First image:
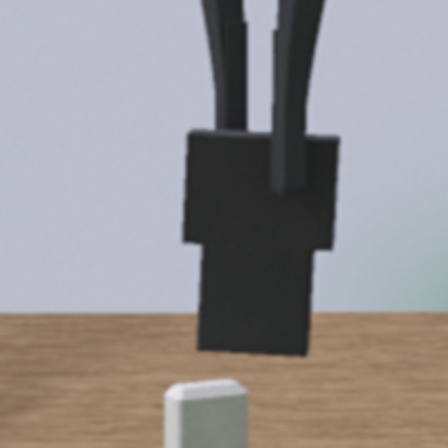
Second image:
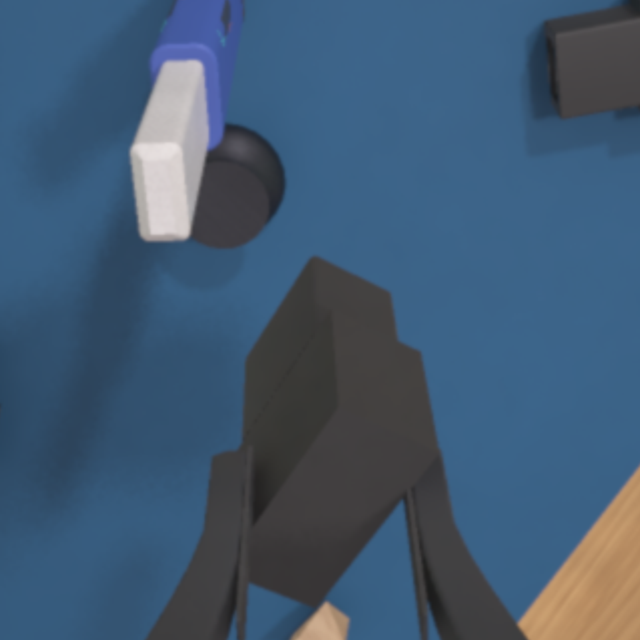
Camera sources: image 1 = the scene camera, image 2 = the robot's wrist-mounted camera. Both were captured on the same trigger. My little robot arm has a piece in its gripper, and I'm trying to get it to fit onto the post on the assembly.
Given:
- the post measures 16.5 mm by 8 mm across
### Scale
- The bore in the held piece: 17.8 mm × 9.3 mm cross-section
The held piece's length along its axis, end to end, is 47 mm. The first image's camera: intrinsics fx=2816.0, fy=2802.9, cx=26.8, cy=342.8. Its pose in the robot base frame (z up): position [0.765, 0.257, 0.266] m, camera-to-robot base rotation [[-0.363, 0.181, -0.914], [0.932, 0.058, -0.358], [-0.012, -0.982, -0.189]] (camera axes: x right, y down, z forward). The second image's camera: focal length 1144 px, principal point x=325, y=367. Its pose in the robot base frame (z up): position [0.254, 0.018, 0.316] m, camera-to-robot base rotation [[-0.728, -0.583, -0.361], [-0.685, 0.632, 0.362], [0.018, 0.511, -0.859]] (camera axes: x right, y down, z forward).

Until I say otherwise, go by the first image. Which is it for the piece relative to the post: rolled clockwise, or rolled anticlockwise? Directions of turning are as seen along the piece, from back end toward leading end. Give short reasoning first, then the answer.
Across its leading end, its midline runs from x=198, y=346 to x=308, y=352
Matched to the post, that would run from x=204, y=350 to x=301, y=347
So it's rolled about 32° clockwise
Answer: Clockwise

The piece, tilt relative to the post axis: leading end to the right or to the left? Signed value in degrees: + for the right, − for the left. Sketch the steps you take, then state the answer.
Leading end at x=253, y=349
30 mm back along its center line: x=260, y=212
If it were straight, that would be at x=253, y=212
The difference has a component of 6.6 px to the right
At about 4.67 px/mm, that's 6.6 / 4.67 = 1.4 mm
Its back end leans asin(1.4 / 30) = 3° that way, so its leading end points to the left
Answer: -3

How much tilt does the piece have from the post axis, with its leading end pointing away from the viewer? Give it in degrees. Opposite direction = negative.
-2

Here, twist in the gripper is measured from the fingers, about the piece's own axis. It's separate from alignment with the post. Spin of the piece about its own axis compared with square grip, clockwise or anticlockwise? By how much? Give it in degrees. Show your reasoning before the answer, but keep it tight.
Across its leading end, its midline runs from x=198, y=346 to x=308, y=352
Square in the fingers, that would run from x=204, y=350 to x=301, y=347
So it's rolled about 32° clockwise
Answer: Clockwise, 32°

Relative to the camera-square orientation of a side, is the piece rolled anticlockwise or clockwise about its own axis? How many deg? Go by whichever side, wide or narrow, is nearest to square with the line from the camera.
Clockwise, 3°

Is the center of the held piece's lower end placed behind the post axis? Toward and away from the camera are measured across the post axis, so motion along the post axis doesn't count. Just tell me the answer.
Yes

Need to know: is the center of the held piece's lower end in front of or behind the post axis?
Behind
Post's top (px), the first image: x=206, y=383
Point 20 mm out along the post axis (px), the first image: x=206, y=288
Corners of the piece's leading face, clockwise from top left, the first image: x=201, y=340, x=310, y=347, x=307, y=358, x=195, y=351
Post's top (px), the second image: x=159, y=197
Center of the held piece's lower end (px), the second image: x=317, y=327
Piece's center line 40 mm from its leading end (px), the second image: x=324, y=481
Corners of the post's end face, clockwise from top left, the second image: x=139, y=158, x=169, y=157, x=177, y=235, x=149, y=236
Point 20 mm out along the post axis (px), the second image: x=144, y=251
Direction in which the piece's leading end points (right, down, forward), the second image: [-0.03, -0.56, 0.83]
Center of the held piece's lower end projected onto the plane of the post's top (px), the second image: x=317, y=325
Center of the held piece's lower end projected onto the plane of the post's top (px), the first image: x=253, y=353

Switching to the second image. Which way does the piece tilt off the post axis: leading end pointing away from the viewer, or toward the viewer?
Toward

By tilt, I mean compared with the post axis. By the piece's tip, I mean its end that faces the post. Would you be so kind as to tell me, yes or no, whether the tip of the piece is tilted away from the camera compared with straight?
No

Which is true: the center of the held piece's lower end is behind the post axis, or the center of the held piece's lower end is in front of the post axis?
Behind
